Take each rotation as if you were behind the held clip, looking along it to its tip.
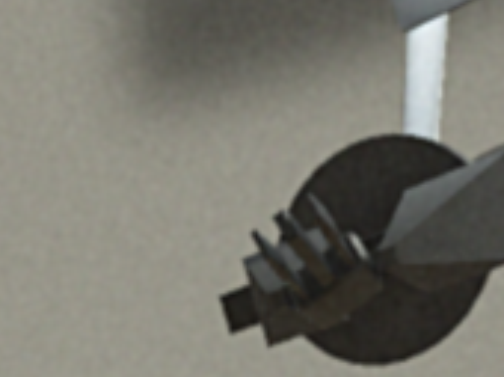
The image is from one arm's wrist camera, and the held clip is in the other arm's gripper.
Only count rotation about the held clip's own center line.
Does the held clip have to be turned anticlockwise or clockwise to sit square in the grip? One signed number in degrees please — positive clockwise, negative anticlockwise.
-18
